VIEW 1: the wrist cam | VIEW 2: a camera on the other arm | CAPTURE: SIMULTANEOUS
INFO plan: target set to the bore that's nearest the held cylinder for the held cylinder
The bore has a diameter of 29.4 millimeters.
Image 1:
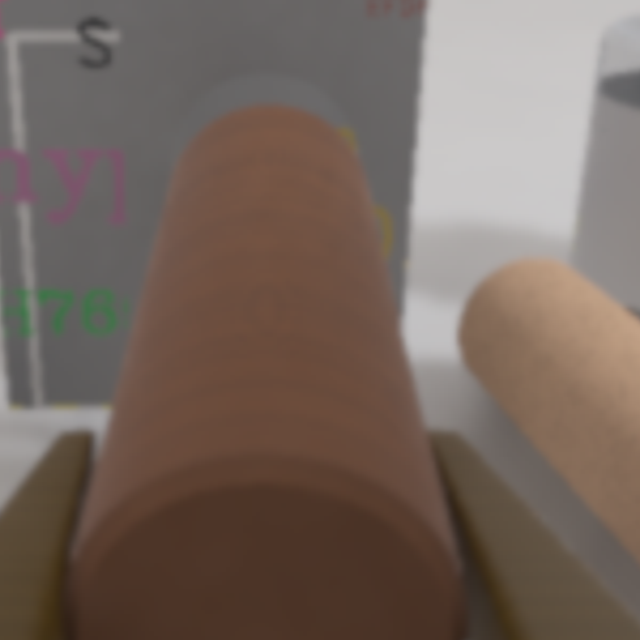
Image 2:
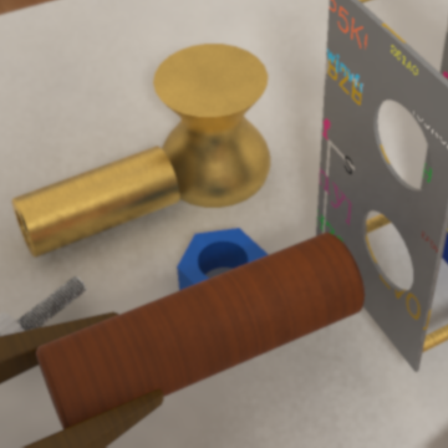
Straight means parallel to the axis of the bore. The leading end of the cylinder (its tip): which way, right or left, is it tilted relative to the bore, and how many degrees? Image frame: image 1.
Right, 2.5°

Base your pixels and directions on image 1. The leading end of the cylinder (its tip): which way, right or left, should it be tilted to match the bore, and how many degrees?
Left, 2.5°

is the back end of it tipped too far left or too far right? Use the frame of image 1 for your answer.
left
